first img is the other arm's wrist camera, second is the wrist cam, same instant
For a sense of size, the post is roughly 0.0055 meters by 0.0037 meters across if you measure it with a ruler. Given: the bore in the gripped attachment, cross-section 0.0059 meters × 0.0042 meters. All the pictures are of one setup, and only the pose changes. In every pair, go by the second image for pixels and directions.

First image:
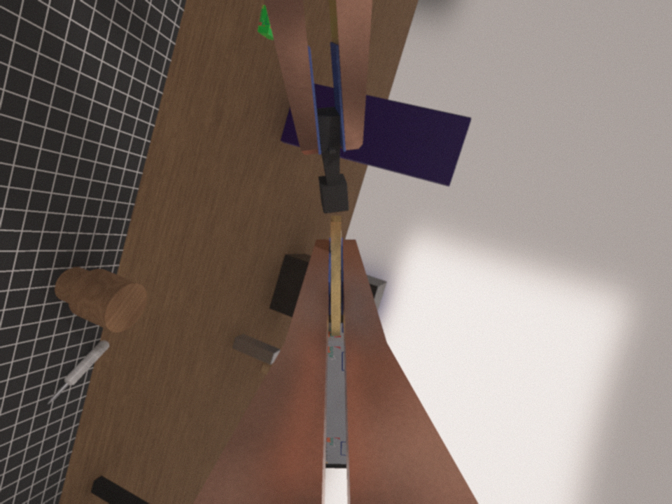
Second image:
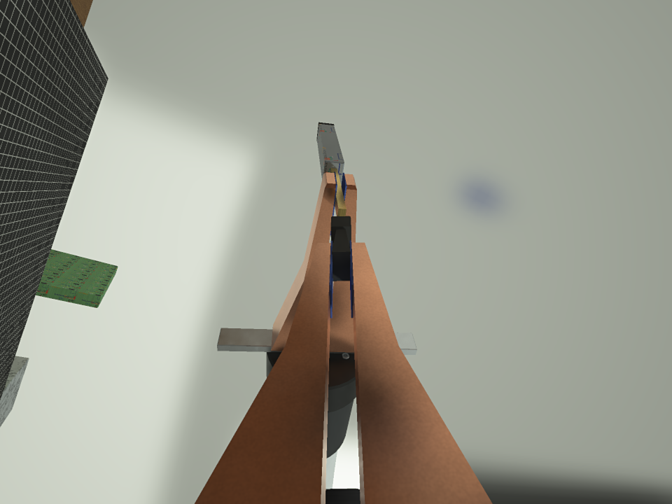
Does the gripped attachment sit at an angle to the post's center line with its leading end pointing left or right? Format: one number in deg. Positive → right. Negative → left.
5.0
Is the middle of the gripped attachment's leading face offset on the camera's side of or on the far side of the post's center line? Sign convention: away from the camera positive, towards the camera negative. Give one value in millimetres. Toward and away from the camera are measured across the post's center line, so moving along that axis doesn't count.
3
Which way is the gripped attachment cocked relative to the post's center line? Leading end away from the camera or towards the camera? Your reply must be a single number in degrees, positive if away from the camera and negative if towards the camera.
-0.4

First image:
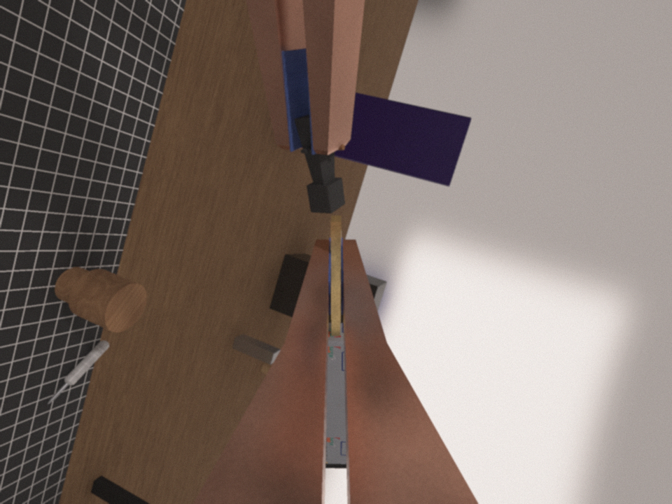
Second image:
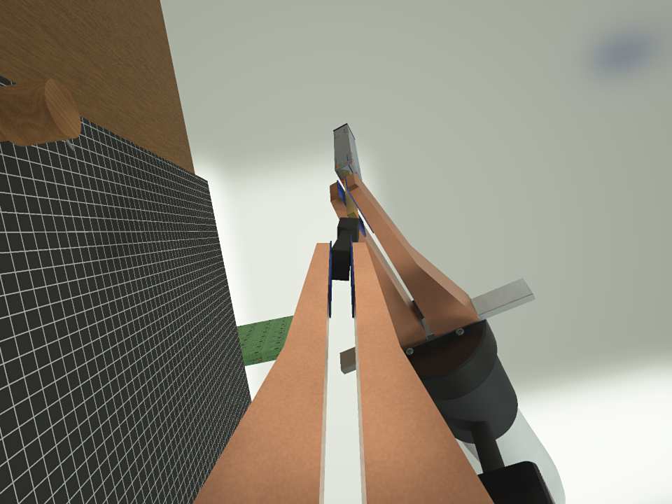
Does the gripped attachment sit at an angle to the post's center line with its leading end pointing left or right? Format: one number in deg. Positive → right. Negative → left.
9.0
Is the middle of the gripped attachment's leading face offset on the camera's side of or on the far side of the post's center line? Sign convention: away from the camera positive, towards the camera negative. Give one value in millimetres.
2
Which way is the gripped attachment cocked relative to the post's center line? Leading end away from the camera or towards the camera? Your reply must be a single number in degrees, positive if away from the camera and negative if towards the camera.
1.7
